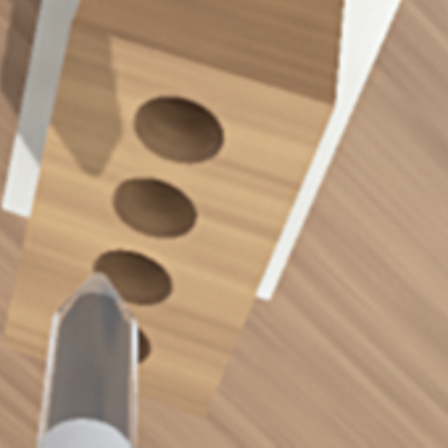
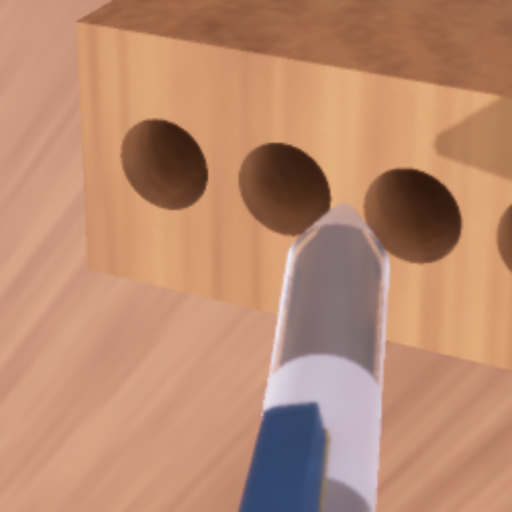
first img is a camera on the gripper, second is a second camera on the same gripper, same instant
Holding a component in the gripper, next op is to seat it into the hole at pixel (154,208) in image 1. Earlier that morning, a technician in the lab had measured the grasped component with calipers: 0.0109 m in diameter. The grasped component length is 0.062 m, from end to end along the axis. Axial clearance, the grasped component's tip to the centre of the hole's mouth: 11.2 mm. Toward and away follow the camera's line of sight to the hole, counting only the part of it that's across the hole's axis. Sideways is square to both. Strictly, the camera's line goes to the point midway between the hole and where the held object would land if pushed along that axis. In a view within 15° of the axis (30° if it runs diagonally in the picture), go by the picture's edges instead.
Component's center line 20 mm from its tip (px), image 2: (331, 327)
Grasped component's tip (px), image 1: (97, 281)
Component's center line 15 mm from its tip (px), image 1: (92, 359)
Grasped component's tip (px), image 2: (343, 213)
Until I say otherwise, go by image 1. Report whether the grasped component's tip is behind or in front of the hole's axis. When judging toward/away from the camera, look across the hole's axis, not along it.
Behind
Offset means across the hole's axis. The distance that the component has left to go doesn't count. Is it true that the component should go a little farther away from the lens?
No
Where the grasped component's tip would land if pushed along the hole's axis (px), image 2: (381, 173)
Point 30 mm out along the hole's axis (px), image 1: (104, 407)
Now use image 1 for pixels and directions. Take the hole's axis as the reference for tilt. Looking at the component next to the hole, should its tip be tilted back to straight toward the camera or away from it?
Its tip should be tilted back toward the camera.
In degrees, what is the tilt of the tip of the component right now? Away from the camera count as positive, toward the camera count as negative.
+19°
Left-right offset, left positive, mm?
4.9 mm
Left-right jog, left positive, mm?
-4.9 mm
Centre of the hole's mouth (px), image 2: (412, 216)
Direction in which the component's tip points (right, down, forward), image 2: [0.05, -0.49, 0.87]
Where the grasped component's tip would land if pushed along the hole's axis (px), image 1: (116, 215)
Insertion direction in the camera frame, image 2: [0.38, -0.33, 0.86]
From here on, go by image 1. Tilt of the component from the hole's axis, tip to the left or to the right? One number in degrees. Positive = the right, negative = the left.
-8
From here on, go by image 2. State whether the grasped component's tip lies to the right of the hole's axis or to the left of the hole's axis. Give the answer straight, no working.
Left
